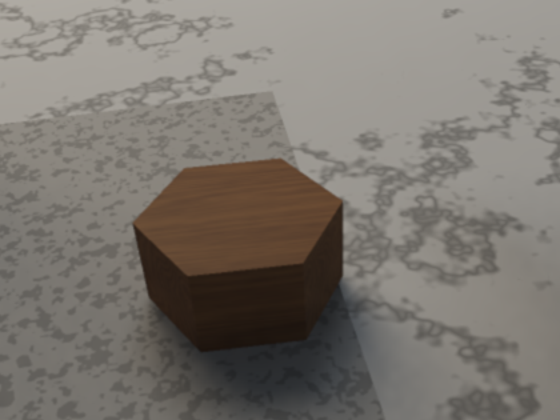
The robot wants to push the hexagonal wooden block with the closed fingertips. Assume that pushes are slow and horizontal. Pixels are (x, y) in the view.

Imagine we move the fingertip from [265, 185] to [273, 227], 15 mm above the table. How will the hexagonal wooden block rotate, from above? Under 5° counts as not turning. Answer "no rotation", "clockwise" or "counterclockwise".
clockwise
